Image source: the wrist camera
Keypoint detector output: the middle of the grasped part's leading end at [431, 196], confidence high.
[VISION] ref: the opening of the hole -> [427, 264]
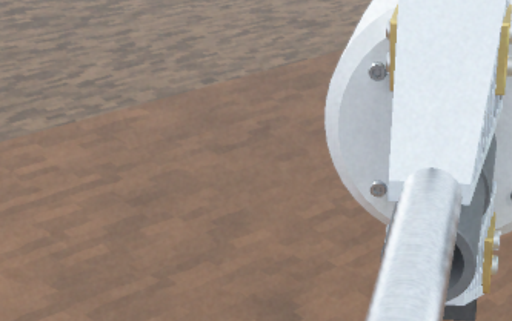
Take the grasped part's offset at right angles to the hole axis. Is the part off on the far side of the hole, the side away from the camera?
No

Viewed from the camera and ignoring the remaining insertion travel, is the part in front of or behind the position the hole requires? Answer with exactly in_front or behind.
in_front

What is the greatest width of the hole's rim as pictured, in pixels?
72 px

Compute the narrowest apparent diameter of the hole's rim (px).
63 px

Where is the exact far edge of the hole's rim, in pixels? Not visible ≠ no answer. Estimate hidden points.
[421, 294]

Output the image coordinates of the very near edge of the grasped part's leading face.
[437, 168]

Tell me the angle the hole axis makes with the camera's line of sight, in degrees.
30°

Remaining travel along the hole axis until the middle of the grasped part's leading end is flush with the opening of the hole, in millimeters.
1.1 mm

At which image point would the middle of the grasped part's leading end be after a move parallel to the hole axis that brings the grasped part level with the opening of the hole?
[432, 194]
